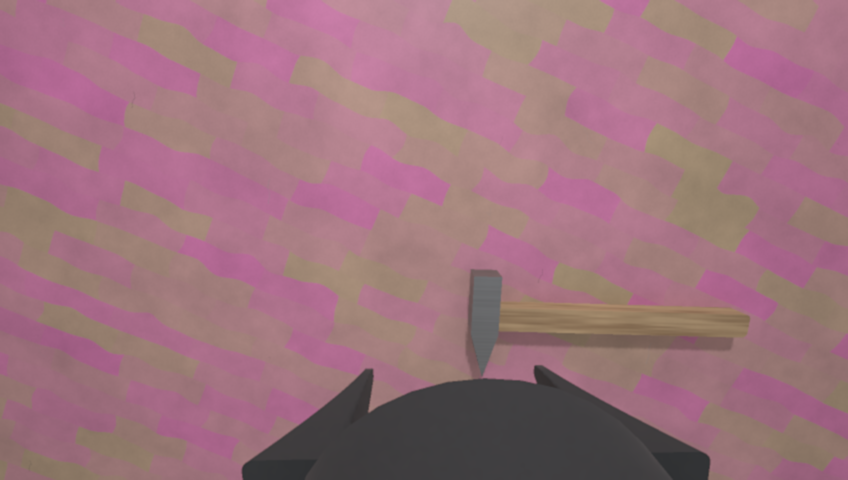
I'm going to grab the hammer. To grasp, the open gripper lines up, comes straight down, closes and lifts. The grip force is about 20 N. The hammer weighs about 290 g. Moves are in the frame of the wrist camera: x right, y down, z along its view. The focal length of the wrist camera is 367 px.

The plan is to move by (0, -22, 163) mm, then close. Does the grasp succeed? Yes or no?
No
